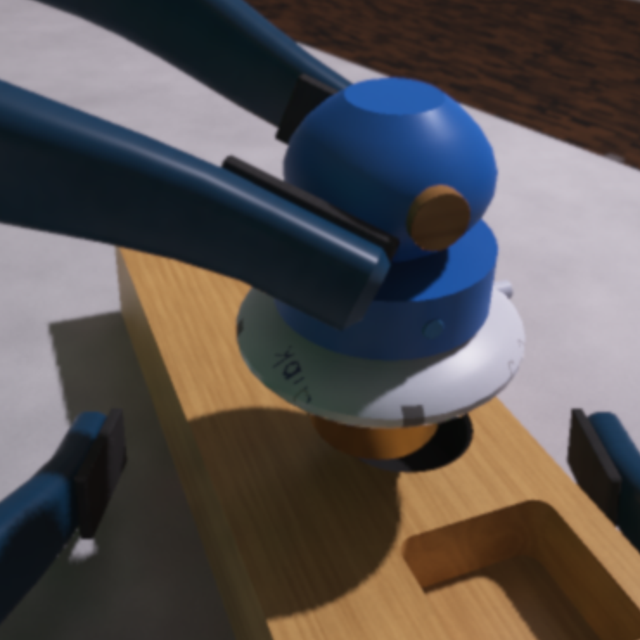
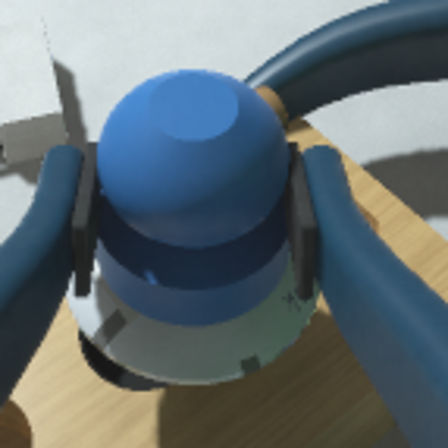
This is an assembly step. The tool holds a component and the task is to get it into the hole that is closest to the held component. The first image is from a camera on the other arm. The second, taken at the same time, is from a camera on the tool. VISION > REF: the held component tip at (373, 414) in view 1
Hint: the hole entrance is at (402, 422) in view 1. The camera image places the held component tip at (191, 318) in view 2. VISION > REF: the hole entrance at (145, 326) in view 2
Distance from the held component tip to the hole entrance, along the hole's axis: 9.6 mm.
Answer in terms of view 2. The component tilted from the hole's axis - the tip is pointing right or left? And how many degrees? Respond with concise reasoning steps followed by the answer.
Tip at (191, 318)
50 mm back along its center line: (193, 161)
If it were straight, that would be at (178, 162)
The difference has a component of 14.1 px right
At about 5.59 px/mm, that's 14.1 / 5.59 = 2.5 mm
Its top leans asin(2.5 / 50) = 3° that way, so its tip points left
=> 3 degrees left
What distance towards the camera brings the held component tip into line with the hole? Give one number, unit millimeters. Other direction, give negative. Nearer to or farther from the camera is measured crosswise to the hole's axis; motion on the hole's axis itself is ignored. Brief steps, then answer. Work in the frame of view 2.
View 2: tip at (191, 318), hole at (145, 326)
View 1: tip at (373, 414), hole at (402, 422)
Let g be the gap along the axis, d the offset away from view 2's camera, and s the offset to the right in view 2
s ≈ 10.2 mm
In view 2 it looks -0.1 mm out along the axis: 0.52 g + 0.85 d - 0.04 s = -0.1
In view 1 it looks 1.0 mm out along the axis: 0.77 g - 0.01 d - 0.64 s = 1.0
Solving: g = 9.7 mm, d = -5.6 mm
=> -5.6
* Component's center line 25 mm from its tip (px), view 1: (380, 307)
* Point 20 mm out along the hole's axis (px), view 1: (410, 342)
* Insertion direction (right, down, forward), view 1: [-0.04, 0.88, 0.47]
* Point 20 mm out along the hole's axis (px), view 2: (137, 272)
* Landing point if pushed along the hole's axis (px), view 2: (194, 343)
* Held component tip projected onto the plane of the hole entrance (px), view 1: (370, 452)
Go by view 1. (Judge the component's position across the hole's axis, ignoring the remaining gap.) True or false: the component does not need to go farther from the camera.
False
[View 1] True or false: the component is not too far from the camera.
True
